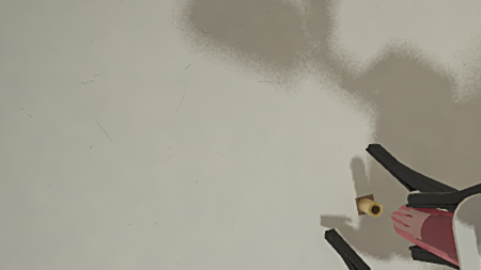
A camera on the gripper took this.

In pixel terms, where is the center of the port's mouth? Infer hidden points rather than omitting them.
(375, 209)
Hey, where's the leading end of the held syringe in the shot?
(395, 216)
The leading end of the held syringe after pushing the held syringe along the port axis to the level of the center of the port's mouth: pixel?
(365, 203)
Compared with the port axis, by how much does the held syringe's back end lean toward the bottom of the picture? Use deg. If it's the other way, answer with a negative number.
-1.2
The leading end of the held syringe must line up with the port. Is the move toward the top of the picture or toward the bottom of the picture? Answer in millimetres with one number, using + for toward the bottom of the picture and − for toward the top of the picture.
3.9
